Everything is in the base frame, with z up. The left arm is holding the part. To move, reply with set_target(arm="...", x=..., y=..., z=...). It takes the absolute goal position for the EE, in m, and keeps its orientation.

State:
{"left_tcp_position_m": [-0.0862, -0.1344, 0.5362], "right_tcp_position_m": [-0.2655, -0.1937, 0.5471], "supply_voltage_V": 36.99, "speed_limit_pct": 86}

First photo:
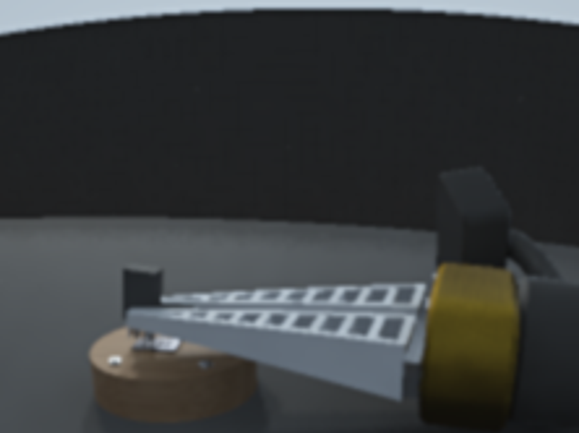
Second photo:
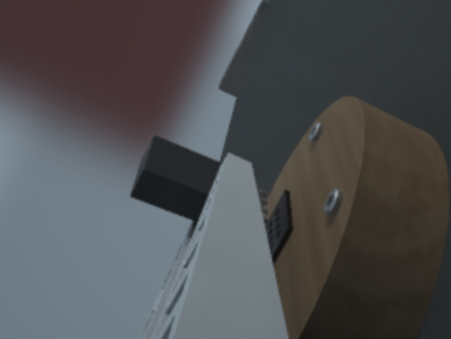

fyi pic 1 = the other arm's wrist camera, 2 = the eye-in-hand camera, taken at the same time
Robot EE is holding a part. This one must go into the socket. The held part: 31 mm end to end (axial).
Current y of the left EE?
-0.1344
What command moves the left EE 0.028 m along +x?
set_target(arm="left", x=-0.0582, y=-0.1344, z=0.5362)
